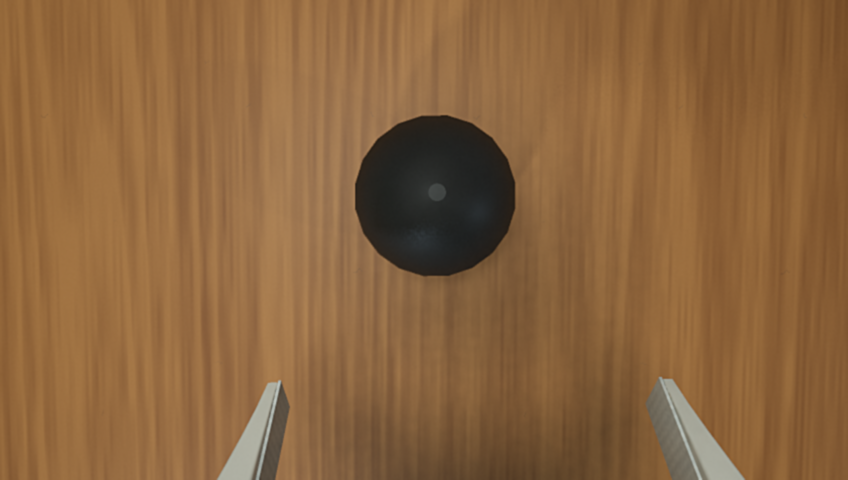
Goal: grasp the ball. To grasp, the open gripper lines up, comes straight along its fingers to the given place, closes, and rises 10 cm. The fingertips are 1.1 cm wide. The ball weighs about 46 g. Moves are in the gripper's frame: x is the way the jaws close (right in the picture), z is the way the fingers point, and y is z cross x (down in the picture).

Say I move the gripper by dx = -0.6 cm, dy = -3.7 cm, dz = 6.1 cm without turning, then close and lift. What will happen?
The fingers miss it, and close on air.

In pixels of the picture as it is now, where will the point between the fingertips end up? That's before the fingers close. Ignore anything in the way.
[438, 116]

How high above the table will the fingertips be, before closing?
5.6 cm

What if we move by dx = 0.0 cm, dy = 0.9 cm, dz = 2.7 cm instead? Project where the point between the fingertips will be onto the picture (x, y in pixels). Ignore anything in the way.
[460, 324]

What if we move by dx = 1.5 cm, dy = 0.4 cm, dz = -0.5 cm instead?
[534, 422]
